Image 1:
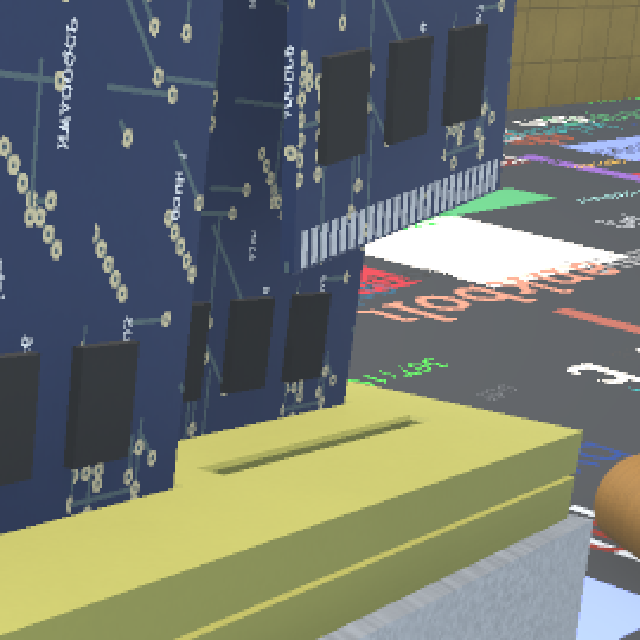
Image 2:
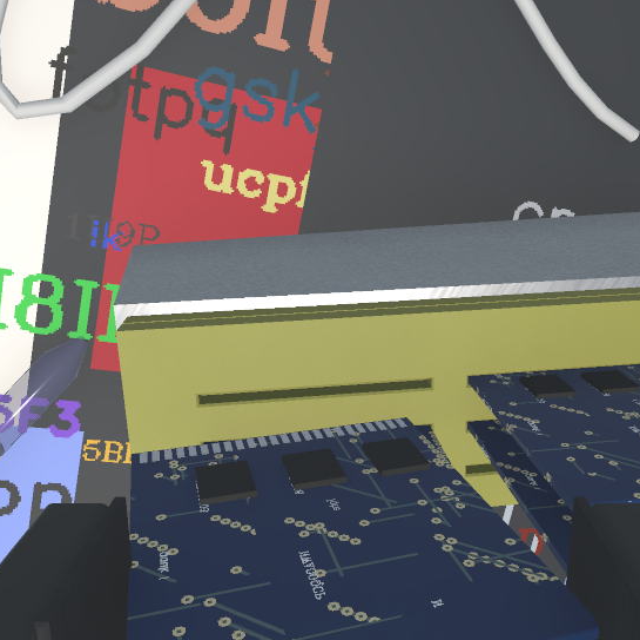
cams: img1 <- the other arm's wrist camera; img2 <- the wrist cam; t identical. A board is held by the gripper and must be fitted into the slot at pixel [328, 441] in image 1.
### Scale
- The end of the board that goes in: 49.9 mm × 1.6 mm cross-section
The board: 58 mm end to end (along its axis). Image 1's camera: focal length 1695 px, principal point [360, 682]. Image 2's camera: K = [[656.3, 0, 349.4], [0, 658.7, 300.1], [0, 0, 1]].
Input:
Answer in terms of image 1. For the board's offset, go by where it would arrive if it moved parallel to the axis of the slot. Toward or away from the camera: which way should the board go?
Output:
Toward the camera
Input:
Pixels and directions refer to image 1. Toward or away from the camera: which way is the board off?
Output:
Away from the camera
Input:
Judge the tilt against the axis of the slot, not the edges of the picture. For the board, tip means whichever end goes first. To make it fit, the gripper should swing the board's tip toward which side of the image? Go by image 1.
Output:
Left
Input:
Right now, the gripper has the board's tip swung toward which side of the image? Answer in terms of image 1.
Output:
Right
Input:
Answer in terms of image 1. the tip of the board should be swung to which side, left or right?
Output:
left
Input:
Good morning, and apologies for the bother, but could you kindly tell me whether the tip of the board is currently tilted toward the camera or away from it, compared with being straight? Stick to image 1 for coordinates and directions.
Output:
Away
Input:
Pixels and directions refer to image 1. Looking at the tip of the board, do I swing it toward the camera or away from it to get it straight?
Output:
Toward
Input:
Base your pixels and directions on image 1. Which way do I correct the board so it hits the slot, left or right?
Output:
left
